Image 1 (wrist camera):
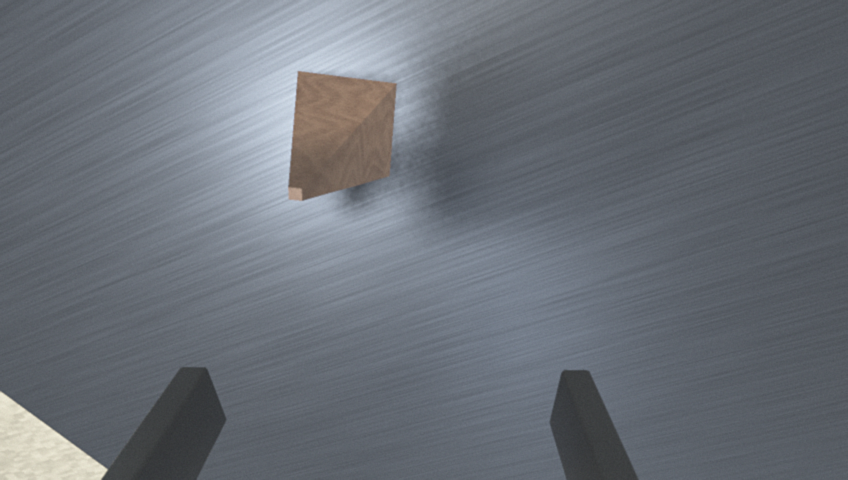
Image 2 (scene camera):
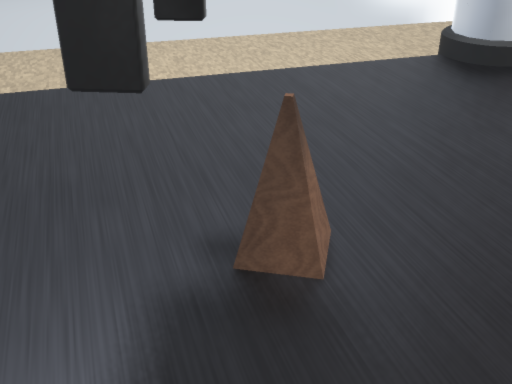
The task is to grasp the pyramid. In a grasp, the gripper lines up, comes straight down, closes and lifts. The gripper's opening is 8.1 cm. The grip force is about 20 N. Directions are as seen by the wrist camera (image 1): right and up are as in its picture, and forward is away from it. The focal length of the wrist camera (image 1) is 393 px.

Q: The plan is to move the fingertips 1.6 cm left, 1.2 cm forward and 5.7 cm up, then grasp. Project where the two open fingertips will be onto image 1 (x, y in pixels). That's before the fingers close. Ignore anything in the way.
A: [184, 165] and [480, 166]

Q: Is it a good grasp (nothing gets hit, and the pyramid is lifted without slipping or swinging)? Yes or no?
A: Yes

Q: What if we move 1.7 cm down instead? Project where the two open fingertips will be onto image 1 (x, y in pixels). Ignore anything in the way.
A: [219, 460] and [553, 463]
